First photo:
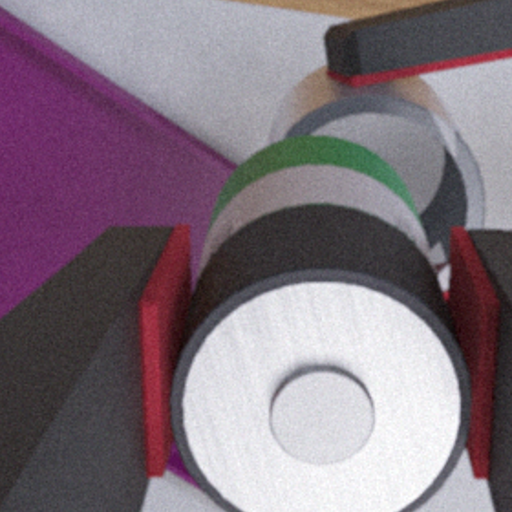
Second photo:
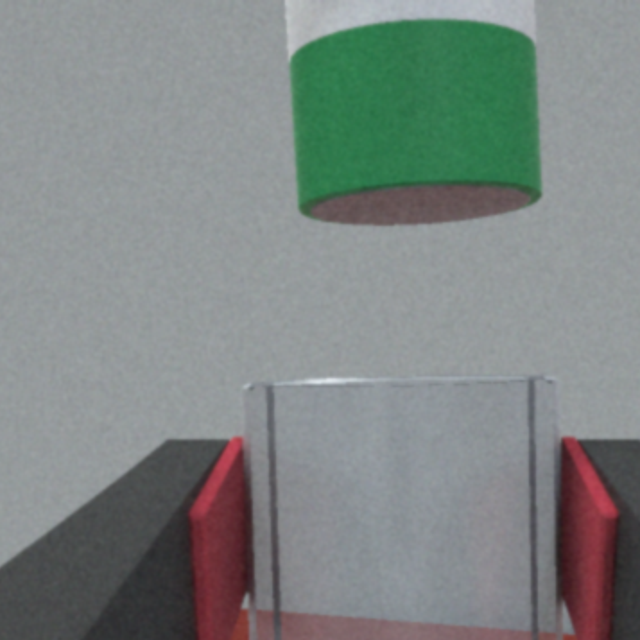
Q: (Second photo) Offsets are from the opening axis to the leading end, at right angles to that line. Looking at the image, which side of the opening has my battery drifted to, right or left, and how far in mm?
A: Right, 2 mm
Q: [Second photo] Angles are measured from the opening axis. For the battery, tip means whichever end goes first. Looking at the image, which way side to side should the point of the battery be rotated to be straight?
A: Left
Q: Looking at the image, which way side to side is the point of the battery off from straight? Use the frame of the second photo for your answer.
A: Right
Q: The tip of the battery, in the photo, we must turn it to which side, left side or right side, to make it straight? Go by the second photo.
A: left
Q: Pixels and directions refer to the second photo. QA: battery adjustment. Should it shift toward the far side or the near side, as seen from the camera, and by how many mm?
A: Near side, 7 mm
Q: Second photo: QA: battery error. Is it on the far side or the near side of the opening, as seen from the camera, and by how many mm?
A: Far side, 7 mm
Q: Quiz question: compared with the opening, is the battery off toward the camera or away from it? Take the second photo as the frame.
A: Away from it
